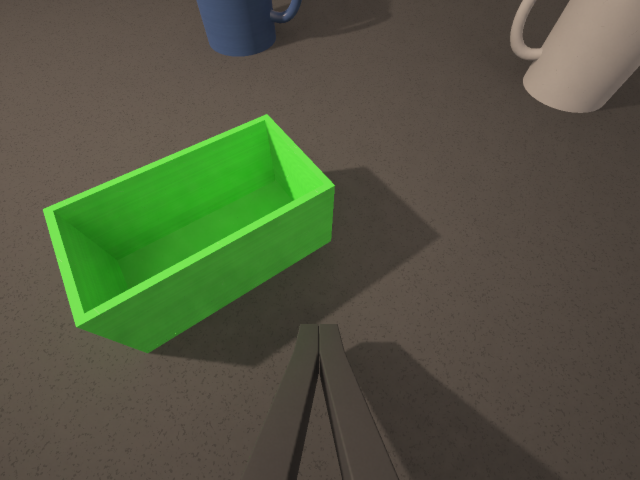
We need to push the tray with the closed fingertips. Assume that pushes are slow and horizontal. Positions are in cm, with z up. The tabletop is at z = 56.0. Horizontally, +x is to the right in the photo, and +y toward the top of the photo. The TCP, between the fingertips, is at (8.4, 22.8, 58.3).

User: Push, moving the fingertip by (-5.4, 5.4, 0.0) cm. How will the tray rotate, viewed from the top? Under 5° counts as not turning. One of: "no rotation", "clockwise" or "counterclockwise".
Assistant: no rotation
